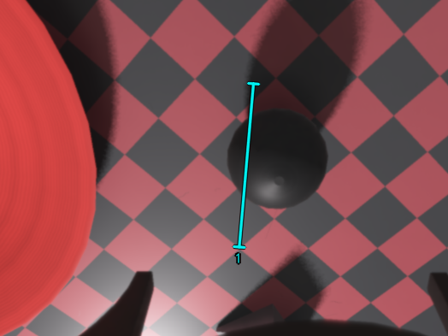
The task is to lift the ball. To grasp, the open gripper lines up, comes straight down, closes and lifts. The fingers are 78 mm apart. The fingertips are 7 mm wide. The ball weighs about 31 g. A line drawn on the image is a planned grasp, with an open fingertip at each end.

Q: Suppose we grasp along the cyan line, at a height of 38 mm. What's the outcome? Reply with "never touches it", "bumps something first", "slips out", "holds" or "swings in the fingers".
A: slips out
